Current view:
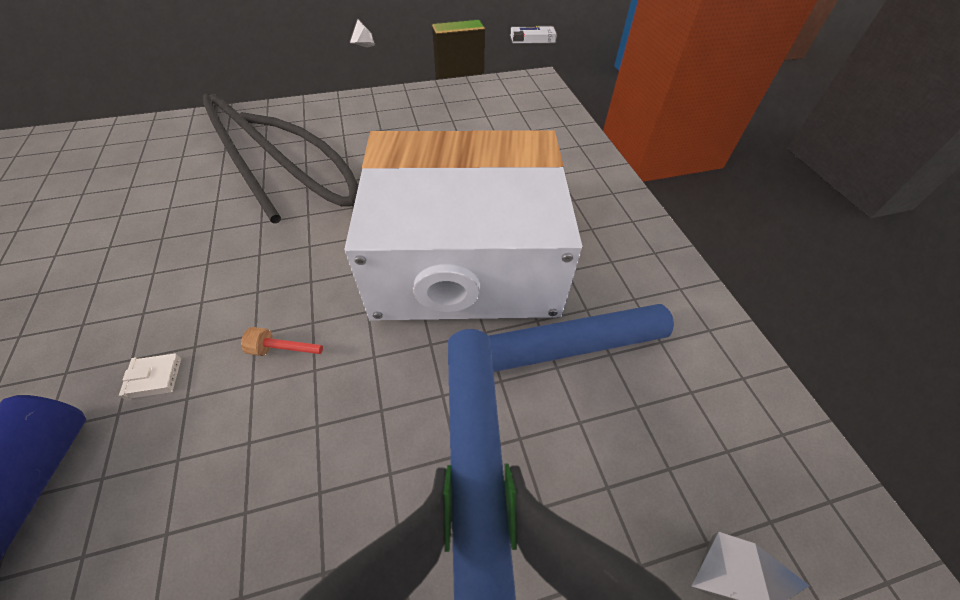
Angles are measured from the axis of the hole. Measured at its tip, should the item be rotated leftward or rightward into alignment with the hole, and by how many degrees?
Rightward, 2°
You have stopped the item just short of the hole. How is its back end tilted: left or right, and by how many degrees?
Right, 2°
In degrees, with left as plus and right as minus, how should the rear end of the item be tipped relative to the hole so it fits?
+2°
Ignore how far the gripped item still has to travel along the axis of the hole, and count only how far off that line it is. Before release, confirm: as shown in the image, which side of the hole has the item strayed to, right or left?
Right
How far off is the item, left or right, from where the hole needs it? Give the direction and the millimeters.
9.6 mm right
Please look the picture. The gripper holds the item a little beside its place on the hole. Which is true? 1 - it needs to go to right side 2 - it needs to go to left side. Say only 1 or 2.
2
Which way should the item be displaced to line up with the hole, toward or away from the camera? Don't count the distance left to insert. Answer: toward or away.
away
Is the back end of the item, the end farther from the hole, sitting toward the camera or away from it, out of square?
Toward the camera
